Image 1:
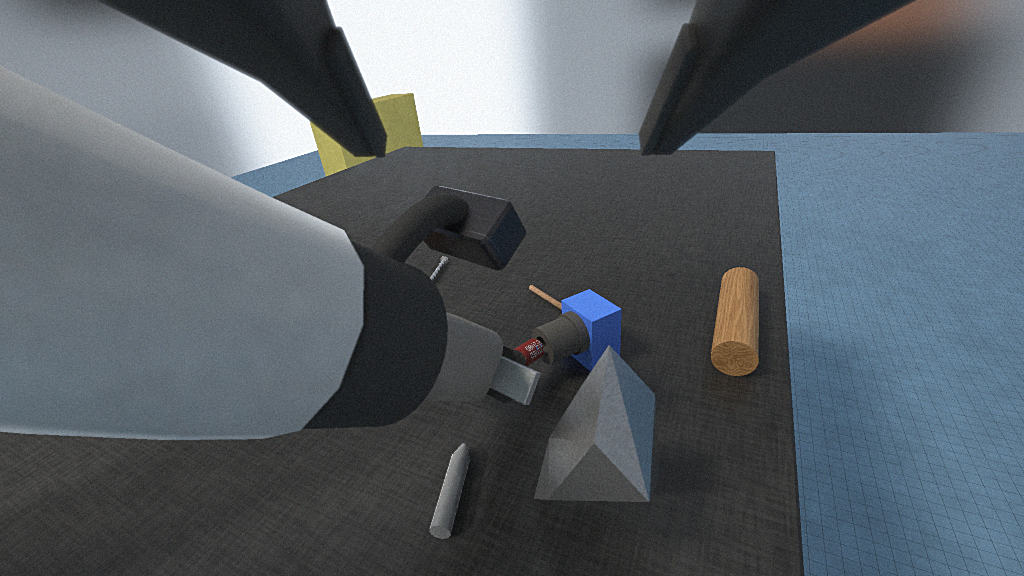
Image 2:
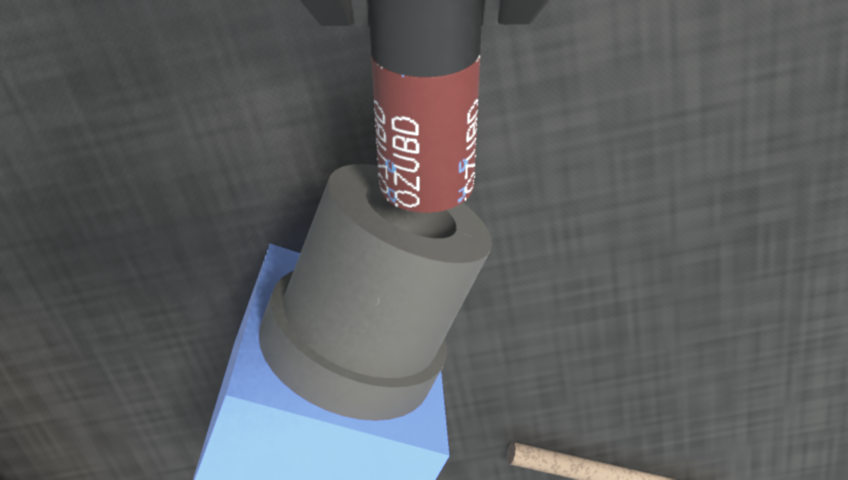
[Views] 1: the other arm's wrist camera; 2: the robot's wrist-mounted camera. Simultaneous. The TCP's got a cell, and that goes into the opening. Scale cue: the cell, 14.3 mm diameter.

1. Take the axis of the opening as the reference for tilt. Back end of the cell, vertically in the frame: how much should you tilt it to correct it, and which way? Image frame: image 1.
6°, up
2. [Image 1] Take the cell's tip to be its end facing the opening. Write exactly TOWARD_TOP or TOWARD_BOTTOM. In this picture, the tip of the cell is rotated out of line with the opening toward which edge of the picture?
TOWARD_TOP
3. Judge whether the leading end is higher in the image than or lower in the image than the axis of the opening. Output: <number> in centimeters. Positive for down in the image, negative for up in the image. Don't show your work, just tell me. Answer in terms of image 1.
-0.1
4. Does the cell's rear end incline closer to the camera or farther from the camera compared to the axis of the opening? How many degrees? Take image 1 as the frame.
closer, 26 degrees
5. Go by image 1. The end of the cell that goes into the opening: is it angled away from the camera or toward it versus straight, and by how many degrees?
Away from the camera, 26°
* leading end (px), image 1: (535,348)
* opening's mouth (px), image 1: (542,346)
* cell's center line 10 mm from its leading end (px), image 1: (527,353)
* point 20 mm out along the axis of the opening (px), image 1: (517,357)
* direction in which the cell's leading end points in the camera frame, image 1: [0.60, -0.25, 0.76]
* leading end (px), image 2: (426,184)
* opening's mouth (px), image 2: (412,210)
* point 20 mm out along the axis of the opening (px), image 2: (464,93)
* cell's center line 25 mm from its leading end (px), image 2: (425,28)
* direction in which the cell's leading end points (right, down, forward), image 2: [0.01, 0.75, 0.66]
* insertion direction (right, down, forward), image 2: [-0.38, 0.81, 0.44]
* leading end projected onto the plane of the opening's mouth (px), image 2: (413,212)
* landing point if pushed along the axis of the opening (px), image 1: (542,345)
